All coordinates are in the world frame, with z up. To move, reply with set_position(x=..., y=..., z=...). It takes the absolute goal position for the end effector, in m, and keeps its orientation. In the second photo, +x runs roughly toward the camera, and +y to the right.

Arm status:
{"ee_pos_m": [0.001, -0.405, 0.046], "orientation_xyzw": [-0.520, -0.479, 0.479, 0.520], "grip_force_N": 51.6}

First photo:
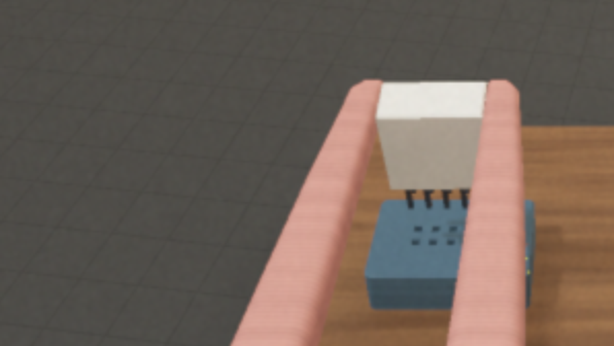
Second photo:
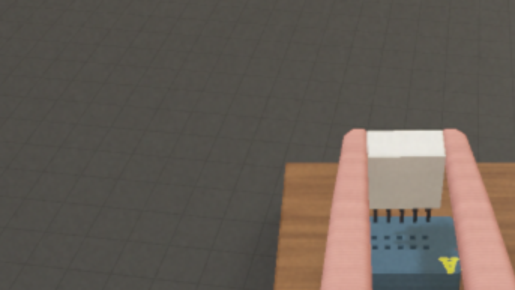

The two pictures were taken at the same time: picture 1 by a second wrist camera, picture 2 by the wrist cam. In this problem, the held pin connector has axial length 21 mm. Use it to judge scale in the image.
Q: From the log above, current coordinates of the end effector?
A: [0.001, -0.405, 0.046]

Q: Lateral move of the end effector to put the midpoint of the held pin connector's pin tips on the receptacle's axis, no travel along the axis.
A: set_position(x=0.001, y=-0.405, z=0.046)
